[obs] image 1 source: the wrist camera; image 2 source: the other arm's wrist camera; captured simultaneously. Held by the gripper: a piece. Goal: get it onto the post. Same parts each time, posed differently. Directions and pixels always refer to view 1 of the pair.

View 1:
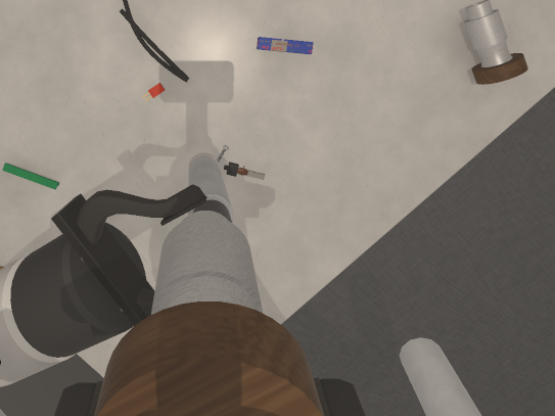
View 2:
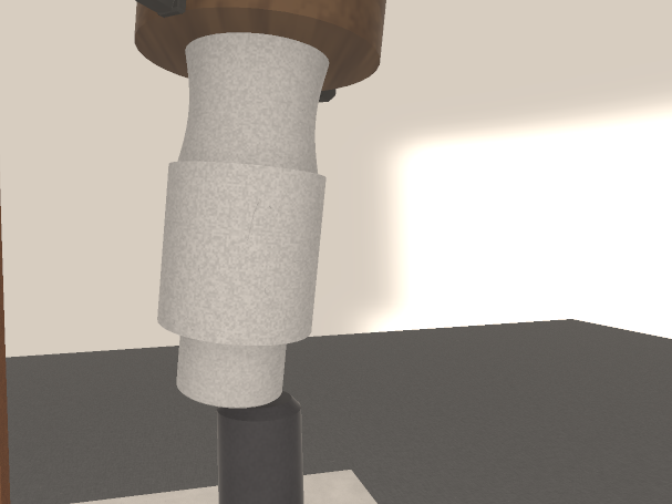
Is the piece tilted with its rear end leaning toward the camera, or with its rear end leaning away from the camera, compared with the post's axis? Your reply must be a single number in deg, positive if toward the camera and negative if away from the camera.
-9
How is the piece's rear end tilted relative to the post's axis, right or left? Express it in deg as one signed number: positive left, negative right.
+3
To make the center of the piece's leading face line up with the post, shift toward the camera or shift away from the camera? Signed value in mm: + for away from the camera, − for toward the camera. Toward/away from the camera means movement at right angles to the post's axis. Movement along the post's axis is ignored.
+5.3
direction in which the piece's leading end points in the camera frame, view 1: [0.00, -0.28, 0.96]

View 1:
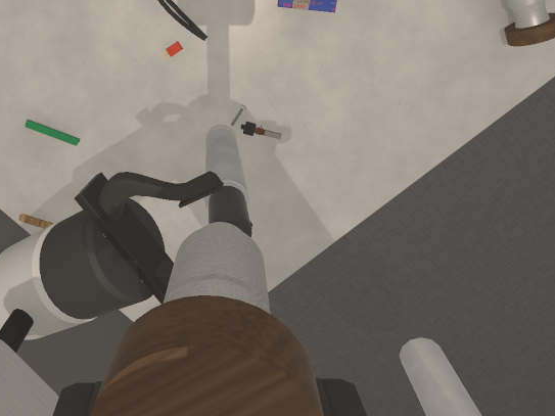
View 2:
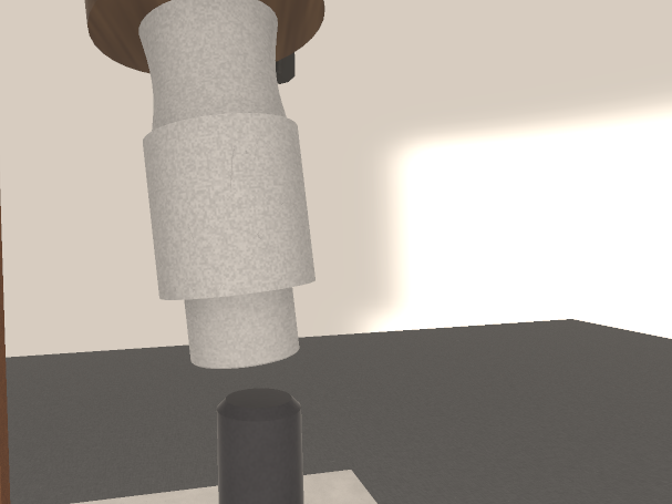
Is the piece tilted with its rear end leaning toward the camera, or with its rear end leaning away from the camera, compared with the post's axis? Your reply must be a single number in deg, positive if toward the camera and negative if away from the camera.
+4
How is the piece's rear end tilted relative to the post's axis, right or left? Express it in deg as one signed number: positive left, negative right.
+3
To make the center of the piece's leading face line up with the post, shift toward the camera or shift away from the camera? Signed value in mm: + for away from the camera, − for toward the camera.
+0.4
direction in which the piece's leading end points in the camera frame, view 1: [0.08, -0.20, 0.98]

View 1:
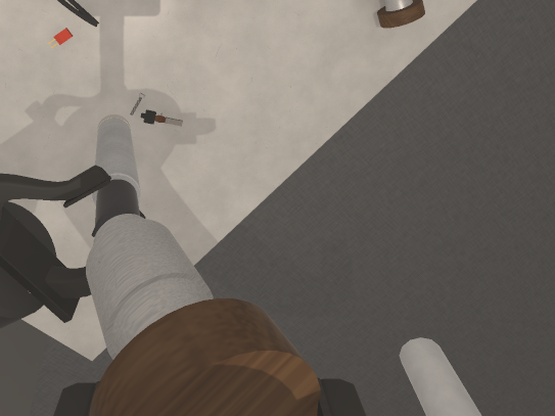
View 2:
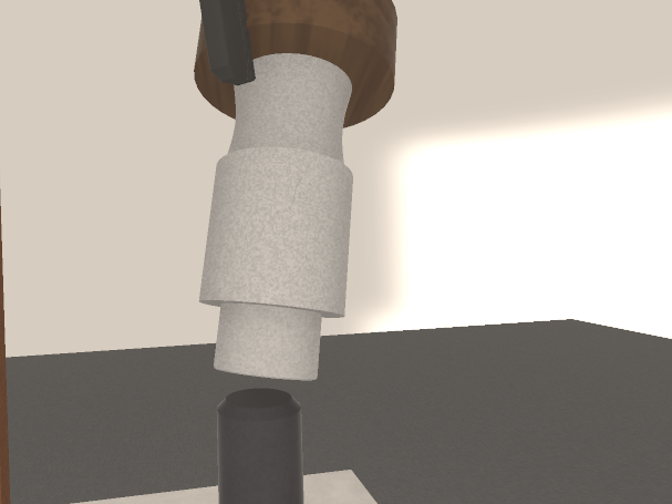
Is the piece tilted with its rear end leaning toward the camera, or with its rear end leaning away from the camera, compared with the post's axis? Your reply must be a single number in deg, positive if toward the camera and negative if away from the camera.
-1
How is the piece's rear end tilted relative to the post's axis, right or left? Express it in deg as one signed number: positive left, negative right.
-12
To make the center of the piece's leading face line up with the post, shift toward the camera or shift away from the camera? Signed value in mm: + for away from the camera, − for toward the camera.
-0.7
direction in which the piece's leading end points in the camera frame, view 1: [-0.41, -0.28, 0.87]

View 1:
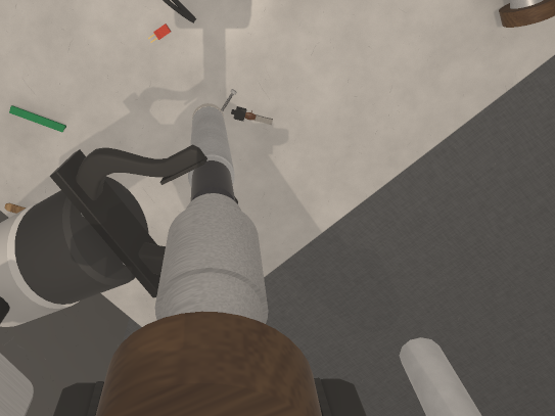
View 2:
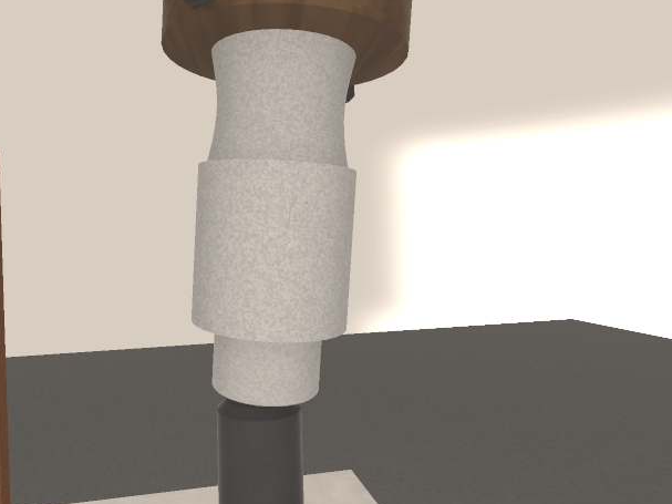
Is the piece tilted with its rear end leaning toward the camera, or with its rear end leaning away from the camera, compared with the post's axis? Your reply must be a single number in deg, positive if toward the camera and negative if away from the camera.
-7
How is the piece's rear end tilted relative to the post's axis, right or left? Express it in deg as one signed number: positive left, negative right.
+3
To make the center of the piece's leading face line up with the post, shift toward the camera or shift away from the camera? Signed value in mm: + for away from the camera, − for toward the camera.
-1.8
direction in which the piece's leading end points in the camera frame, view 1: [0.04, -0.39, 0.92]
